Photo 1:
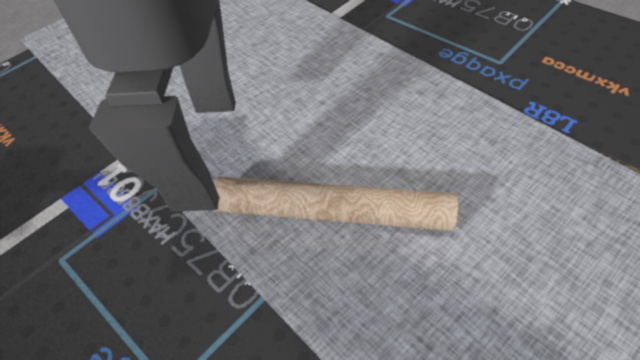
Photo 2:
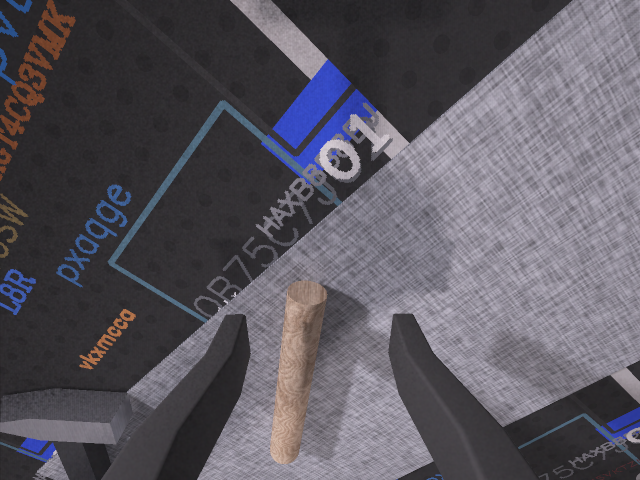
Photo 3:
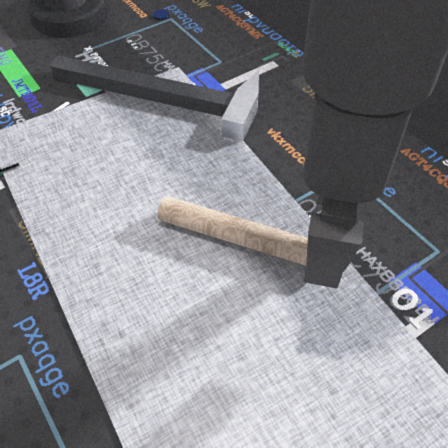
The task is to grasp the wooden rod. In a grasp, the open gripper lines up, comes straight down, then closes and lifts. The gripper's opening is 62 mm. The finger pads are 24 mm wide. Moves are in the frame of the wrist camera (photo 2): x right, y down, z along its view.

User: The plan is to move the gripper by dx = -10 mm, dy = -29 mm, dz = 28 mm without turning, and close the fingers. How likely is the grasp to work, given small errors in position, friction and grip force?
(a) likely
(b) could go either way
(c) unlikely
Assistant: c

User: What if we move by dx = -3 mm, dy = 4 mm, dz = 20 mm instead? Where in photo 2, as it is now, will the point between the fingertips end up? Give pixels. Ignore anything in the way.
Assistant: (313, 331)

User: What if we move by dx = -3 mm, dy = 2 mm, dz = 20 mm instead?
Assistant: (313, 326)

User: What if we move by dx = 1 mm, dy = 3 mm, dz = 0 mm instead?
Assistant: (321, 341)

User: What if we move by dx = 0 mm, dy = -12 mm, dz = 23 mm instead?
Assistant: (319, 297)

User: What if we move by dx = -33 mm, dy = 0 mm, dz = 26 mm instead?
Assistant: (254, 320)

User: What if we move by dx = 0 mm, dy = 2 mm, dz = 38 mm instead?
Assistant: (319, 319)

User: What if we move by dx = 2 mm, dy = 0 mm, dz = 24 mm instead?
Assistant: (323, 321)
